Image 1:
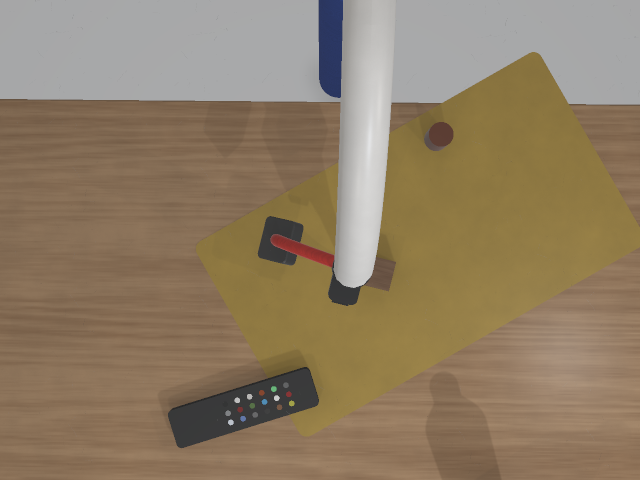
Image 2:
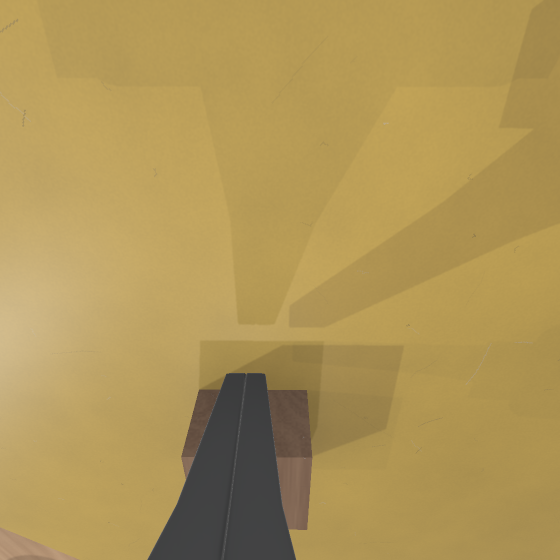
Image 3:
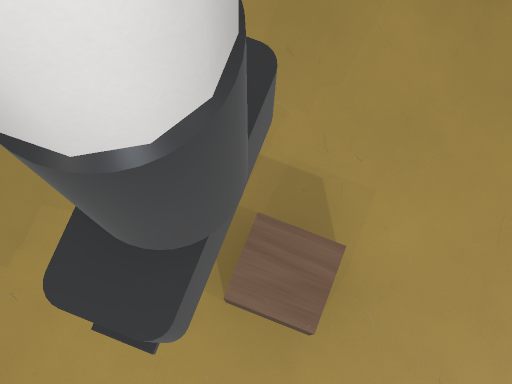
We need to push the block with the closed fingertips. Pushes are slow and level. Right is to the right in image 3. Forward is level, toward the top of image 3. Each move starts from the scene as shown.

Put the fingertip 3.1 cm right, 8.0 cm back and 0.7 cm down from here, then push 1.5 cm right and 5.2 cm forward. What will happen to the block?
It slides, and turns counterclockwise by about 20° (seen from above).

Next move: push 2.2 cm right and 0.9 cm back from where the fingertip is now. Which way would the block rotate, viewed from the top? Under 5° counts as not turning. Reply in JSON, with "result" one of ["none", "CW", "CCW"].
{"result": "none"}

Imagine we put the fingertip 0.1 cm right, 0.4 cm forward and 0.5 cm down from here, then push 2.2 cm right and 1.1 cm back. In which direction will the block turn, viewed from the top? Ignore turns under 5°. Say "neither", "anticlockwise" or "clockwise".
neither

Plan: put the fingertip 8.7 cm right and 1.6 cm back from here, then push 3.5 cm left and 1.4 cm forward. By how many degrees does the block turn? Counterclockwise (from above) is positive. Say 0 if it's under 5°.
15

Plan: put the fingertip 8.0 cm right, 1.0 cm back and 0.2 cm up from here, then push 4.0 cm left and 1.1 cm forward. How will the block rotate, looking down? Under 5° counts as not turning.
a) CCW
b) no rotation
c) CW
a

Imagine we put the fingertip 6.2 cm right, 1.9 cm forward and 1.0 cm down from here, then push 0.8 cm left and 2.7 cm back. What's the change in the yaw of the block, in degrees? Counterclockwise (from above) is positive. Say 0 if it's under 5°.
-20
